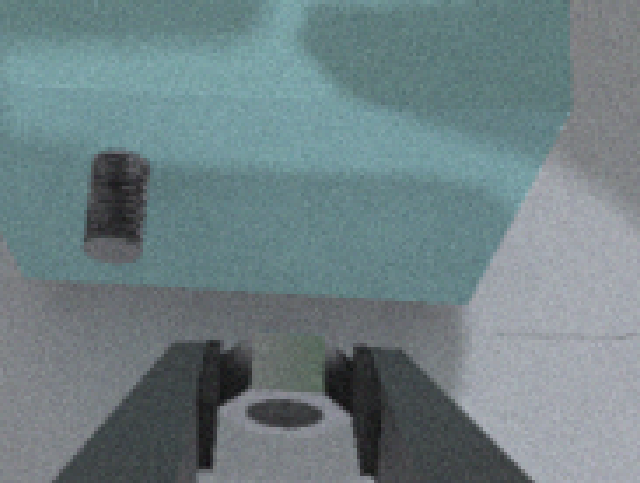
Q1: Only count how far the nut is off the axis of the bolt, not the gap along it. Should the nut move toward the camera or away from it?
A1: away

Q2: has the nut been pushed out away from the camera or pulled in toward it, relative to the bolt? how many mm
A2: pulled in toward the camera, 22 mm

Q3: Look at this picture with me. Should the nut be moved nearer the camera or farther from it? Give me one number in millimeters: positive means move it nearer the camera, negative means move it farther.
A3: -22 mm

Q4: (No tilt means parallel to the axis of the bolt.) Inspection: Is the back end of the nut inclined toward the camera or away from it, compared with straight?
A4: The back end is inclined 6.6° toward the camera.

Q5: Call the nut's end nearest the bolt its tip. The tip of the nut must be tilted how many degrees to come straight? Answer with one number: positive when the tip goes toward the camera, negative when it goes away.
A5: +6.6°

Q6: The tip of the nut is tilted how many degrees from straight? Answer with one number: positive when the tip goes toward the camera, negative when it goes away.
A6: -6.6°

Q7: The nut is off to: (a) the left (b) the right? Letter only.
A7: b

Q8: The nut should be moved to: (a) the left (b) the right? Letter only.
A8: a

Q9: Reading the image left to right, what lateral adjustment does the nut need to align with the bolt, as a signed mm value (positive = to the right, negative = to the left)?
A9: -27 mm
